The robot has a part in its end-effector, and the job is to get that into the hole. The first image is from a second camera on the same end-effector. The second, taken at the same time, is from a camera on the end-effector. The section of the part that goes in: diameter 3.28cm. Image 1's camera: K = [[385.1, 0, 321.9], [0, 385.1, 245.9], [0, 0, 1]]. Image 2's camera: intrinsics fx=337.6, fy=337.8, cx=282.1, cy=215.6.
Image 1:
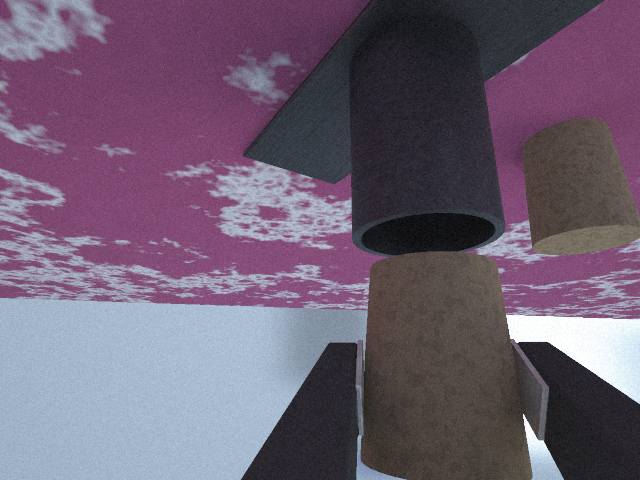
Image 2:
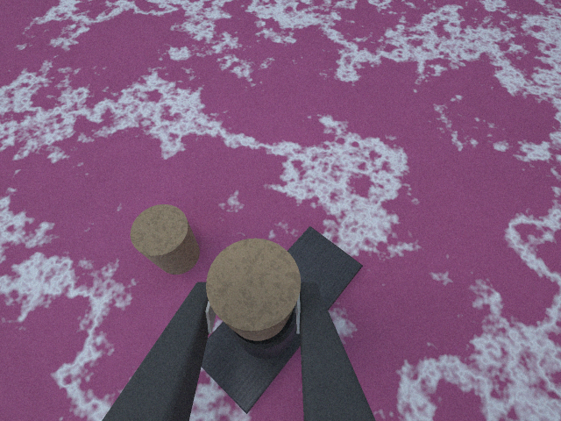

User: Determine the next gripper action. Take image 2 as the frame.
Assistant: Move the part 0.6 mm right and 1.1 mm up in the image. Then slide it straight in.
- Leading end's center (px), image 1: (431, 268)
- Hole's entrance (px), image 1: (425, 238)
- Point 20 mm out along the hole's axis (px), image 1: (431, 315)
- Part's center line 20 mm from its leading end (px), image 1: (435, 351)
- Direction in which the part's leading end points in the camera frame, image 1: [0.03, -0.95, 0.30]
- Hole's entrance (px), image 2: (260, 309)
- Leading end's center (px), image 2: (258, 307)
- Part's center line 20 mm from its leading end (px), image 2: (256, 297)
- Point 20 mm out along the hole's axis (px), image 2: (258, 299)
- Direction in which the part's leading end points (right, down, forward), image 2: [-0.02, 0.46, 0.89]
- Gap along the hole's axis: 8.5 mm
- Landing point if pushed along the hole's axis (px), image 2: (259, 311)
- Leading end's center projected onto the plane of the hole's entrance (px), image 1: (428, 236)
